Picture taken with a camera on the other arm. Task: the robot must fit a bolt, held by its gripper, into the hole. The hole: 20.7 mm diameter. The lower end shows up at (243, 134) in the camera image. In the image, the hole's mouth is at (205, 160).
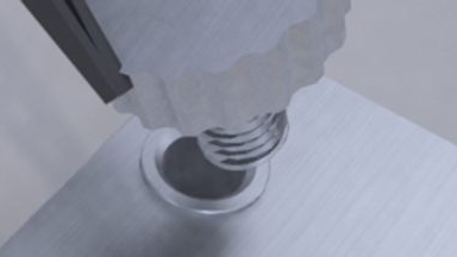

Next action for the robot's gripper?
Swing the bolt's upper end 19° to the right and 11° further from the camera, pivoting on its lower end. Shift the bolt 7 mm to the left and 4 mm further from the camera. Then slide it straight in.
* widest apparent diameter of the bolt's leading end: 85 px
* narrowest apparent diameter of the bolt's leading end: 66 px
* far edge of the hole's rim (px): (214, 129)
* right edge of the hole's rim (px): (247, 170)
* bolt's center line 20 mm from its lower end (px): (228, 77)
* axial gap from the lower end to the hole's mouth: 16 mm
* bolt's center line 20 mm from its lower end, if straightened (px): (264, 67)
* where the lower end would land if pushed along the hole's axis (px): (229, 179)
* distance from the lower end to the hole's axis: 8 mm
